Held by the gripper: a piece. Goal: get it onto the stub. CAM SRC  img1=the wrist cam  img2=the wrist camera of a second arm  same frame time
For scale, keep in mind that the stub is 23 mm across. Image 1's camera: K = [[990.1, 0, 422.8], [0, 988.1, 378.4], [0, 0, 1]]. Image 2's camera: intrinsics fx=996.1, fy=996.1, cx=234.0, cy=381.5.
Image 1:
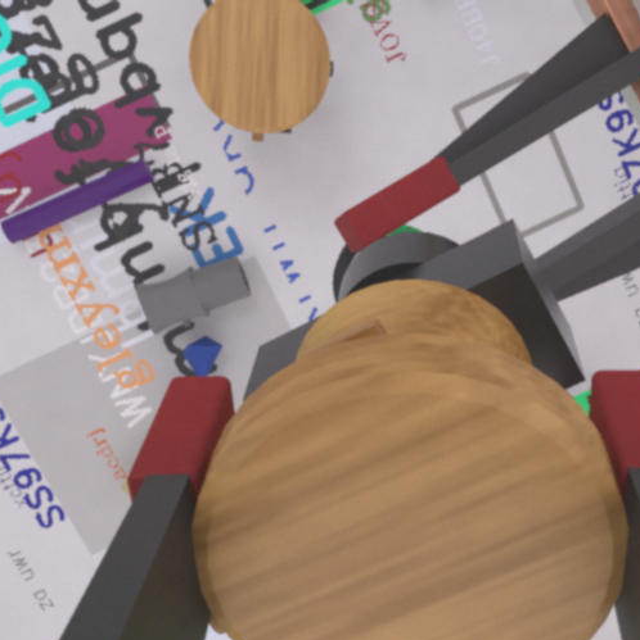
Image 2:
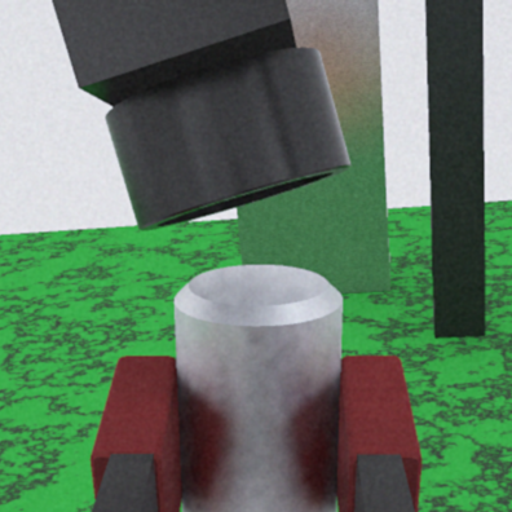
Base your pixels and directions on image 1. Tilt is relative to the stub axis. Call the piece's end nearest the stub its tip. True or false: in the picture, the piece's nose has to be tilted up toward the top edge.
False
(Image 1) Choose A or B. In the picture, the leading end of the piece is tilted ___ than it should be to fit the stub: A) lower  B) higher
B
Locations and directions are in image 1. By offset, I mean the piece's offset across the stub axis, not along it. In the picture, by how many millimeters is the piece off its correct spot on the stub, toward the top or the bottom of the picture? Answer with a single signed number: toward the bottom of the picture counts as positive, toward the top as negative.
+0.9 mm
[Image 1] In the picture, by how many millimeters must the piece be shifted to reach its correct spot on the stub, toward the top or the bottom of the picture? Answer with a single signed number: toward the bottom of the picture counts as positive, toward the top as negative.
-0.9 mm
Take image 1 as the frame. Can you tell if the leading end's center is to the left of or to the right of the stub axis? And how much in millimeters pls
Right, 1.8 mm
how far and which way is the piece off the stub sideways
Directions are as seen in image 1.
1.8 mm right
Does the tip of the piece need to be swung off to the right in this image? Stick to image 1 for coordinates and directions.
No.
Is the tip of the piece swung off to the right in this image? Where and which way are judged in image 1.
Yes.
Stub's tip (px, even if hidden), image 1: (402, 293)
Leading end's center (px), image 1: (415, 301)
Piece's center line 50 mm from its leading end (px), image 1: (412, 446)
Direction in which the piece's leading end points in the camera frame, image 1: [0.00, -0.49, 0.87]
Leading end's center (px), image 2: (244, 200)
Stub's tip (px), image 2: (258, 284)
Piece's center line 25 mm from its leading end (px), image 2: (189, 9)
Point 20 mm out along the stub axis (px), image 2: (257, 134)
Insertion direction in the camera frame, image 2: [0.01, 0.92, 0.38]
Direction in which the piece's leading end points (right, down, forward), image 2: [0.28, 0.95, 0.12]
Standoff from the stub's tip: 11.8 mm
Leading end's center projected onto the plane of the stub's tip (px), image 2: (245, 286)
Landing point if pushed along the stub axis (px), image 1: (411, 297)
